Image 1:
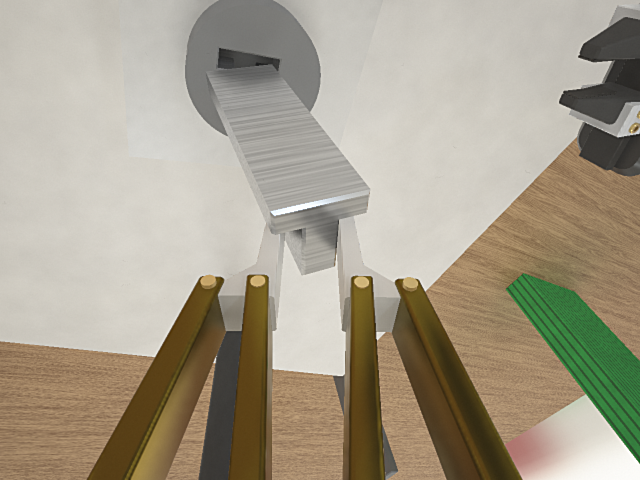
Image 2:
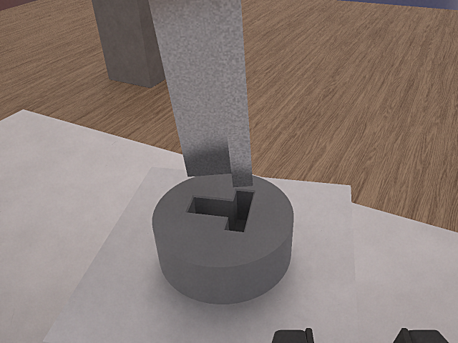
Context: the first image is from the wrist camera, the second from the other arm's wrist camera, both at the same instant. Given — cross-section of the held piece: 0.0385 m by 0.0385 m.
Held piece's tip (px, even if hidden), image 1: (242, 99)
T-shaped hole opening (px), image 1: (246, 84)
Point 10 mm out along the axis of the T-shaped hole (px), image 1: (248, 90)
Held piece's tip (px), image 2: (219, 166)
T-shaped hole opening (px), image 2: (219, 206)
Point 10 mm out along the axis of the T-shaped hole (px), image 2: (218, 194)
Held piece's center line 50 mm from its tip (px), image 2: (210, 99)
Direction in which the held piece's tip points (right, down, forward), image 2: [0.09, 0.71, 0.70]
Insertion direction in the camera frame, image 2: [0.04, 0.81, 0.58]
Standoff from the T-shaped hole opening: 28 mm
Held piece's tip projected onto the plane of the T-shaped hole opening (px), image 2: (221, 201)
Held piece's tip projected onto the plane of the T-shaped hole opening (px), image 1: (239, 82)

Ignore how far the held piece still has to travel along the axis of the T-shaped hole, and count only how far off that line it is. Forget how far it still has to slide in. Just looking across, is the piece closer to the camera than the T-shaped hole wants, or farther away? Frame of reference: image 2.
farther away

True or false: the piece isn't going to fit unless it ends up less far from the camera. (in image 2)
True

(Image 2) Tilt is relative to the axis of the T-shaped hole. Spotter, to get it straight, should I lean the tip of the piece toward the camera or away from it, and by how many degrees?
Toward the camera, 9°

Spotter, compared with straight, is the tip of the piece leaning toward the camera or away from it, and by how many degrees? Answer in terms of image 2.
Away from the camera, 9°

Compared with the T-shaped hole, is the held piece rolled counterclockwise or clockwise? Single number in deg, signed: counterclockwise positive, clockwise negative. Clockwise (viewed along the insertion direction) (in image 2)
13

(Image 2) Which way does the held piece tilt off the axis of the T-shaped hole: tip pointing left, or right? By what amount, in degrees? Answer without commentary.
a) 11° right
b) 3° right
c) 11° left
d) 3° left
b

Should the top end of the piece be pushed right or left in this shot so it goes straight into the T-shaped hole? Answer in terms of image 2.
Right.
